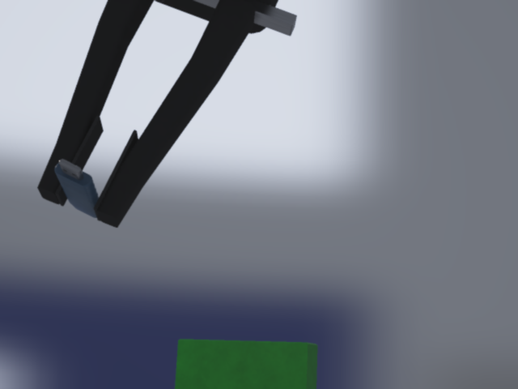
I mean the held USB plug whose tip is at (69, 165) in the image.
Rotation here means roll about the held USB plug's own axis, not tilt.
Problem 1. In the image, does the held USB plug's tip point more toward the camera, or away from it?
Toward
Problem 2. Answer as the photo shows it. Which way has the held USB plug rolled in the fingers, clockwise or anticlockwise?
Clockwise
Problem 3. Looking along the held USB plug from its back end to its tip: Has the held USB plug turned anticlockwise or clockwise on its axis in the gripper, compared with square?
Anticlockwise
